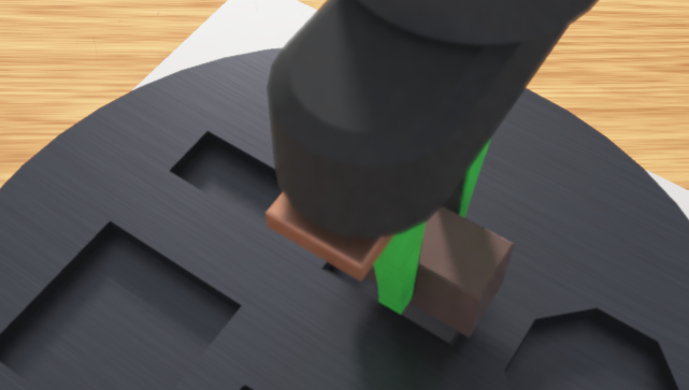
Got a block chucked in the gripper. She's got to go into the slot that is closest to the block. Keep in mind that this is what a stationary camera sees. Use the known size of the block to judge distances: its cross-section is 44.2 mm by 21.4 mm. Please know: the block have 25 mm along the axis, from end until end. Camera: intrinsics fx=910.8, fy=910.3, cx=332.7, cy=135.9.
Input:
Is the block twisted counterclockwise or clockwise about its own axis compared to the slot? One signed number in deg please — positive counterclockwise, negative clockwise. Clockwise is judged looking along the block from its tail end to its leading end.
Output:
1
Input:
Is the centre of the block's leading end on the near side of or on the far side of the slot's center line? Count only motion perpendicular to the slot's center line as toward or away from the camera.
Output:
near side
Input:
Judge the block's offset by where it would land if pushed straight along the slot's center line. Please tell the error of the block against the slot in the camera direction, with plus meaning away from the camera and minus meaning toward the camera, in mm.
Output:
-2 mm
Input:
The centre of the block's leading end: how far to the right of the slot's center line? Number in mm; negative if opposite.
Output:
5
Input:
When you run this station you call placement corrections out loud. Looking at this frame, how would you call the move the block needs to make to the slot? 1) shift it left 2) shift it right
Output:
1
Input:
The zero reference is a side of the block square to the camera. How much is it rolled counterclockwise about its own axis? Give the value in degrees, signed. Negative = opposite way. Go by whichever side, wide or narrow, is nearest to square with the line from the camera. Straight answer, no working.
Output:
-22
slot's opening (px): (405, 277)
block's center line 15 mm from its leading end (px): (426, 250)
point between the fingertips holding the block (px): (422, 261)
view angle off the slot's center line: 29°
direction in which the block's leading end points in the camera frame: [0.00, 0.60, 0.80]
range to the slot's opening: 29.4 cm
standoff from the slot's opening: 7 mm
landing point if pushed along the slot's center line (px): (420, 286)
